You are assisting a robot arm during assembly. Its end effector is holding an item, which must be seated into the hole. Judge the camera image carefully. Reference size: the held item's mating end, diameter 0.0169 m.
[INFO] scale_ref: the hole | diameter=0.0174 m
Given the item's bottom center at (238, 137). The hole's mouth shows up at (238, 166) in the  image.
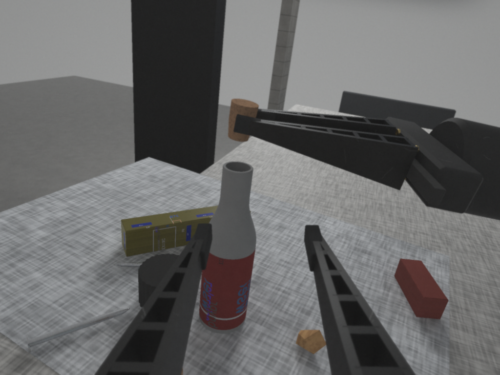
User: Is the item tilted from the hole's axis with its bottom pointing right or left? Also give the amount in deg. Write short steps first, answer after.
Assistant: Bottom at (238, 137)
20 mm back along its center line: (244, 108)
If it were straight, that would be at (241, 108)
The difference has a component of 2.9 px right
At about 1.56 px/mm, that's 2.9 / 1.56 = 1.9 mm
Its top leans asin(1.9 / 20) = 5° that way, so its bottom points left
Answer: Left, 5 deg
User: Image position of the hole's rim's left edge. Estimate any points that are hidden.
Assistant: (225, 165)
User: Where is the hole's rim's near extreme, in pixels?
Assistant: (237, 171)
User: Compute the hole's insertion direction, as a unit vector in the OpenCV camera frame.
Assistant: [-0.12, 0.90, 0.42]
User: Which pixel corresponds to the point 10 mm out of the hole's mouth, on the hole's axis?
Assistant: (239, 153)
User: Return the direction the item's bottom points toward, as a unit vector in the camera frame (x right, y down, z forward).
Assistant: [-0.21, 0.87, 0.44]
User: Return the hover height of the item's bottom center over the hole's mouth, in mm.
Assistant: 20.6 mm
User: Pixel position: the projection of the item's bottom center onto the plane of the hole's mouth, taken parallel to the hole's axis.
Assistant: (235, 166)
